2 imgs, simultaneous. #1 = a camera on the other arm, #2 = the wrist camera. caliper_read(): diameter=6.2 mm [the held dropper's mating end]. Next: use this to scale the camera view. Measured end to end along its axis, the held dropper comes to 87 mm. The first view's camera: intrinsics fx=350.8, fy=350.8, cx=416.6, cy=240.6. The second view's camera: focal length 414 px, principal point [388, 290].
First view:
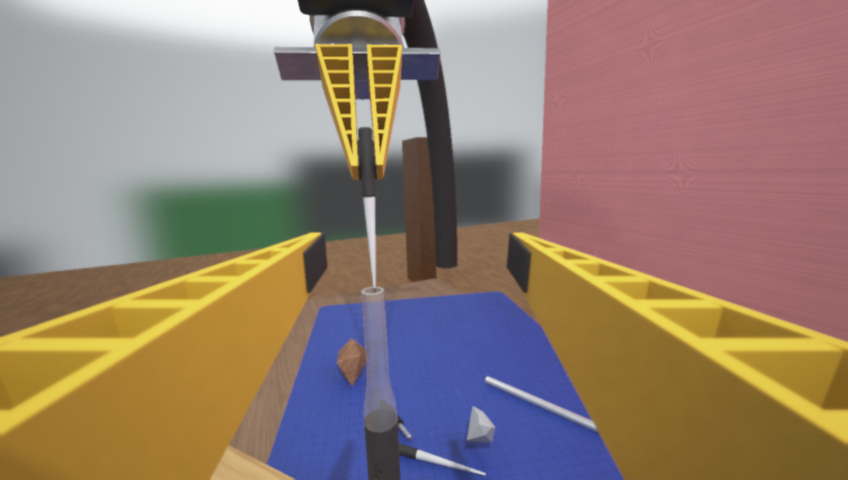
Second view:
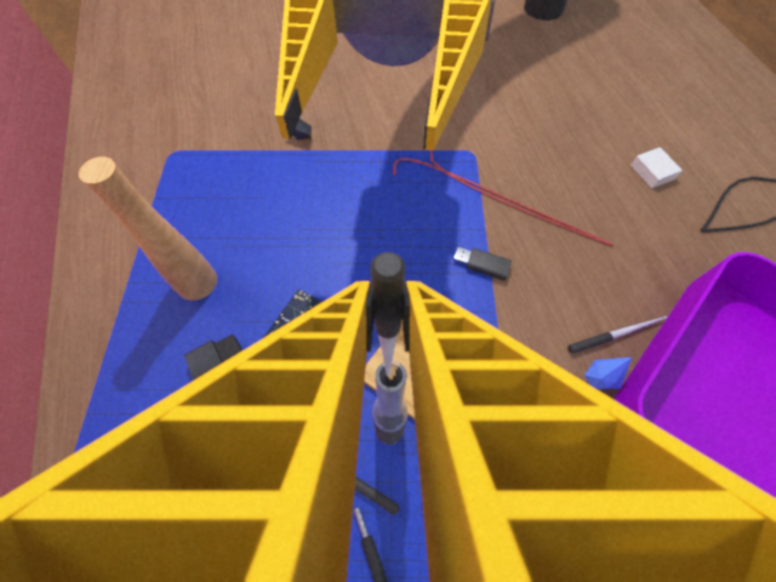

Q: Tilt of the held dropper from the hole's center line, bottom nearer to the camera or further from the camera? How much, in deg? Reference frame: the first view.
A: 0°
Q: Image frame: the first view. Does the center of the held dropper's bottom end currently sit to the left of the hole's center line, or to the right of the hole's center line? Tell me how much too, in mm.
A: Right, 1.2 mm
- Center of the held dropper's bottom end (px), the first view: [374, 287]
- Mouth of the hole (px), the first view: [372, 290]
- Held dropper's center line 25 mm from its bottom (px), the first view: [372, 244]
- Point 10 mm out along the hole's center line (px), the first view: [371, 273]
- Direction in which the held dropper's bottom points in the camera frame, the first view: [0.03, 0.98, 0.20]
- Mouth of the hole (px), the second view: [391, 375]
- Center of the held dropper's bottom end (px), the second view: [388, 374]
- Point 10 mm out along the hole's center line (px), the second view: [391, 368]
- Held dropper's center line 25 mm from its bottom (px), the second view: [388, 355]
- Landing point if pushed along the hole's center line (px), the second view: [388, 375]
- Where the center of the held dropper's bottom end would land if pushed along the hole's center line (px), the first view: [374, 290]
